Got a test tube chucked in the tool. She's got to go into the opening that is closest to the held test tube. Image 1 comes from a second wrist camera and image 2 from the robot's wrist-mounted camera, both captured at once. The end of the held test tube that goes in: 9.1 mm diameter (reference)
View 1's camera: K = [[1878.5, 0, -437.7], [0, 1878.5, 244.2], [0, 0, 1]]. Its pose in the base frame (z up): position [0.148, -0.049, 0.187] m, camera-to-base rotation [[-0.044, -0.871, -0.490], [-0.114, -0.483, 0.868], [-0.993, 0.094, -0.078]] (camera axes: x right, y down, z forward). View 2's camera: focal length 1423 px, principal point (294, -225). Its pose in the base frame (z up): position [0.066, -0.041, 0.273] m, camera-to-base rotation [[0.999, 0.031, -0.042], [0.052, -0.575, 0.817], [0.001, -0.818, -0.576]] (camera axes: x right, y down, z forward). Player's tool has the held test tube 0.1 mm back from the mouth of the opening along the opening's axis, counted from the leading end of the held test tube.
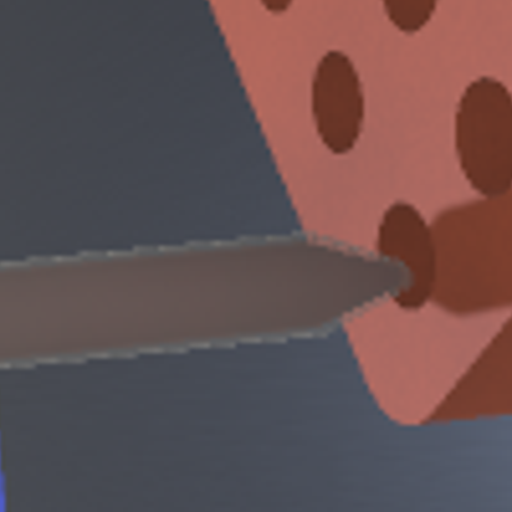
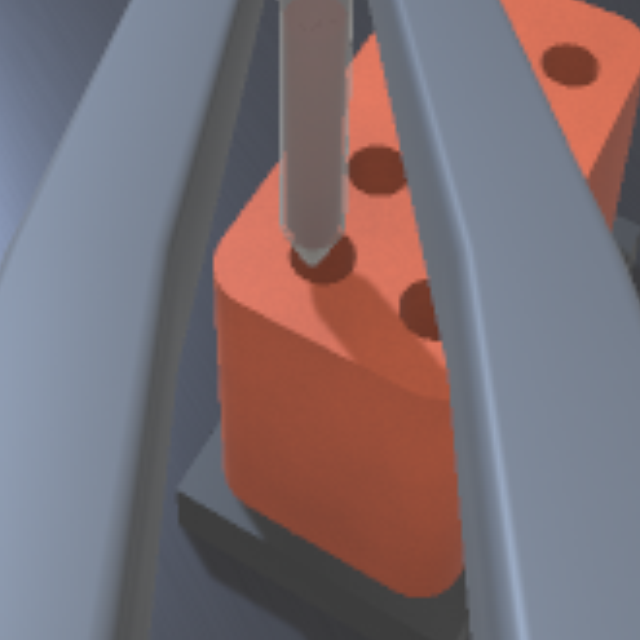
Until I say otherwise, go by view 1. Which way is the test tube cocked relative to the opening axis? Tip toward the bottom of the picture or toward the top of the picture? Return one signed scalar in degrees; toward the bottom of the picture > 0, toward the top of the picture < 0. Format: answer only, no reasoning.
0.0
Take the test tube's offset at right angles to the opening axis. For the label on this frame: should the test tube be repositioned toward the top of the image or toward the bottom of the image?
Top
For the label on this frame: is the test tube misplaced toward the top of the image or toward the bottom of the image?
Bottom
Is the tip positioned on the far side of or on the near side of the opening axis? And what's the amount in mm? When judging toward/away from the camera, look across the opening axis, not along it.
Far side, 0.2 mm
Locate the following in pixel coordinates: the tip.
(405, 275)
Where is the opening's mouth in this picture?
(405, 256)
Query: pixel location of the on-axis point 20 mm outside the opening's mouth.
(185, 278)
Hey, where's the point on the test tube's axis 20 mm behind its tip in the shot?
(184, 296)
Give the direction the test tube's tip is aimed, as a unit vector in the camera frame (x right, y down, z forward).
[0.99, -0.09, 0.08]
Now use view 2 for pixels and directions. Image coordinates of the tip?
(312, 258)
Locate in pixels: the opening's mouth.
(322, 255)
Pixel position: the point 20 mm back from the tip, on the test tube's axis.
(313, 165)
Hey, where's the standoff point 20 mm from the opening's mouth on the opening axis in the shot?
(324, 162)
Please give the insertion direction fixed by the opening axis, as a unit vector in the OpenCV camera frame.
[0.00, 0.82, 0.58]
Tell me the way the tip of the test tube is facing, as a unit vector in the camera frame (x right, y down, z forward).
[0.00, 0.82, 0.58]
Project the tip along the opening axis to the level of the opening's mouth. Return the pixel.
(312, 259)
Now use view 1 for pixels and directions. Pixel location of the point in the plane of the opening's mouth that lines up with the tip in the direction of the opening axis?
(406, 274)
